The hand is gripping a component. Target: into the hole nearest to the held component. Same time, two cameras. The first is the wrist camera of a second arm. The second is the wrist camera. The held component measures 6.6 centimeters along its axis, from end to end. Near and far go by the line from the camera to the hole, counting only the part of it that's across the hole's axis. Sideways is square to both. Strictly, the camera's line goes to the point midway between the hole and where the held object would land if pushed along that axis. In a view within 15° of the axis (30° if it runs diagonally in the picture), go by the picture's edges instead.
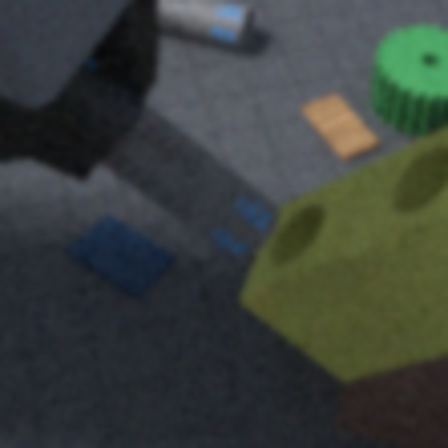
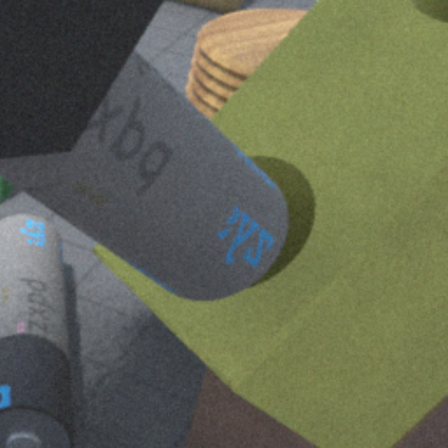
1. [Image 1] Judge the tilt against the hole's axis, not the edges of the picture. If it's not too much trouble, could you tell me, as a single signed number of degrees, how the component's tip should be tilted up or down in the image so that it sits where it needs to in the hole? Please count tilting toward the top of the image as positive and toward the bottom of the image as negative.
-2°
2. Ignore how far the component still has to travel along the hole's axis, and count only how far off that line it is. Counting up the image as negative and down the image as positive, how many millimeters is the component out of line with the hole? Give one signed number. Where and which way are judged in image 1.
+7 mm
